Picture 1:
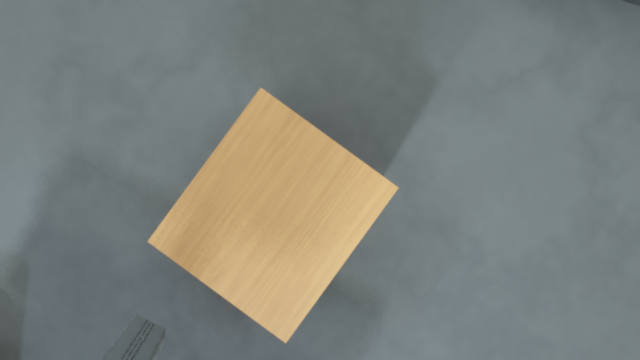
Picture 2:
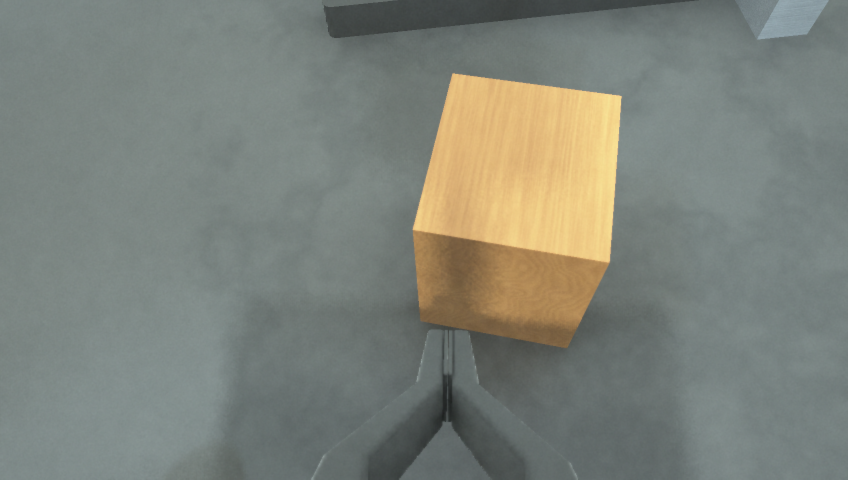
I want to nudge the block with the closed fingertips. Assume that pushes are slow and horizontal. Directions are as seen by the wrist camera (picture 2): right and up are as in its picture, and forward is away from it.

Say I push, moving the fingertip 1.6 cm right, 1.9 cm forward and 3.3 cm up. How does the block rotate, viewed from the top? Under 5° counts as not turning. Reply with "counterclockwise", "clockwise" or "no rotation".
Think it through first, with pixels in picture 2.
The push goes from (448, 352) to (497, 233).
In picture 2, it goes mostly up.
The center of mass is at (512, 217). Projected to the push's height, it's at (517, 188).
The push's line passes through the center of mass.
Pushing up, through the center of mass, slides it with almost no turn.
Answer: no rotation

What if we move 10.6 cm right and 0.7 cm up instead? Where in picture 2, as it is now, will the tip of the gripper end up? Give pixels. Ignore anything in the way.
(827, 327)
